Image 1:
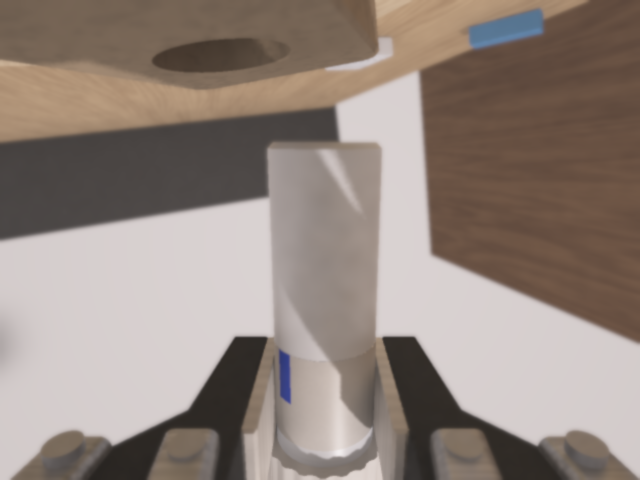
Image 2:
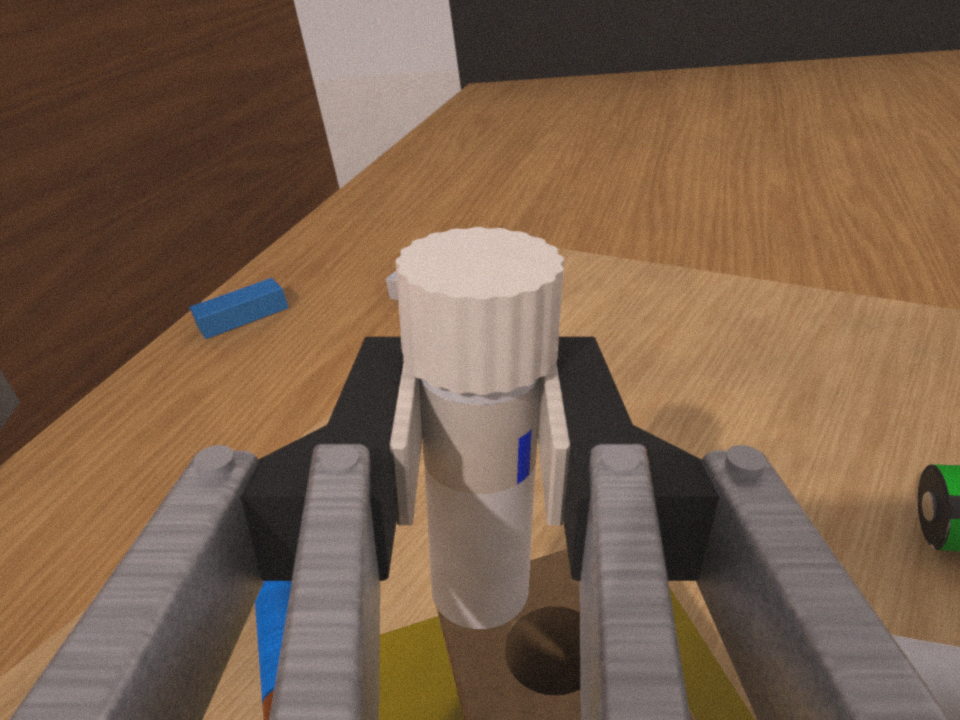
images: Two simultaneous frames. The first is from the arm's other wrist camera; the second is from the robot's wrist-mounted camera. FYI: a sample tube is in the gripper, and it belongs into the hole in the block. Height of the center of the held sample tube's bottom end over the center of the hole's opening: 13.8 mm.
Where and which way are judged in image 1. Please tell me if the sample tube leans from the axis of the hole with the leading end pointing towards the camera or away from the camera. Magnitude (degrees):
1° towards
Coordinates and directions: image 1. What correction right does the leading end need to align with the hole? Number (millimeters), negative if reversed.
-13.6
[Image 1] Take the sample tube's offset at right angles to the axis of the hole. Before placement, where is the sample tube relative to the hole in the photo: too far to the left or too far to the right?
It's too far to the right.
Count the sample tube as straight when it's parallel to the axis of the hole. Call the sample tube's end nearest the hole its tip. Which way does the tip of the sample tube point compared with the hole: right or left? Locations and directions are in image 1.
Right
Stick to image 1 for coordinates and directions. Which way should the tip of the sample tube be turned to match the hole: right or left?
Left
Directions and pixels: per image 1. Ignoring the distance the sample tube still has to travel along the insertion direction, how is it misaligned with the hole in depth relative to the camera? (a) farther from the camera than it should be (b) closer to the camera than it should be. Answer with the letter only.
a
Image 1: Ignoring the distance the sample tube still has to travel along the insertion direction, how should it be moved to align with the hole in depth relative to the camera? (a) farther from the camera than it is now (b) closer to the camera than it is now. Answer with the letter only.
b
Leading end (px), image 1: (324, 142)
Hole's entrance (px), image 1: (223, 57)
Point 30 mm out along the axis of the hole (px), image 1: (257, 252)
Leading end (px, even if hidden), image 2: (480, 590)
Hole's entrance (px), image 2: (554, 648)
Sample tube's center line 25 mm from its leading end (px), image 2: (480, 496)
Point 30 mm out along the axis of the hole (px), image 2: (542, 545)
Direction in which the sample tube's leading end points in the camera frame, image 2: [0.00, 0.84, 0.54]
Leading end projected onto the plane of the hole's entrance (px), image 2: (488, 633)
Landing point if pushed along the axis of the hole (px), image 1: (313, 52)
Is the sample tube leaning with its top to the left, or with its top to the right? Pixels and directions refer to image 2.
Top to the right
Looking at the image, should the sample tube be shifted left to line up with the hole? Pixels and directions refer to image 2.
No
